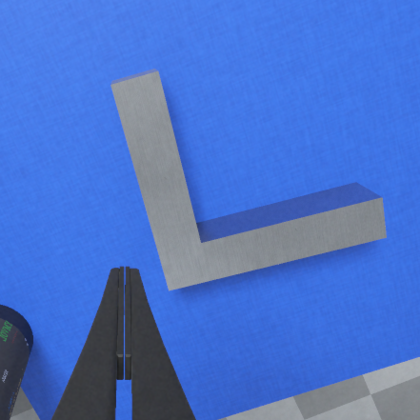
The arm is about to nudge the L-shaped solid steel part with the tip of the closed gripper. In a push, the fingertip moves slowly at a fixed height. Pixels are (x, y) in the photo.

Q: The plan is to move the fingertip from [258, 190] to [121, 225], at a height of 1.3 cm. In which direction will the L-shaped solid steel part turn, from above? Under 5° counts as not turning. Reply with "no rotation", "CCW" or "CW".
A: no rotation
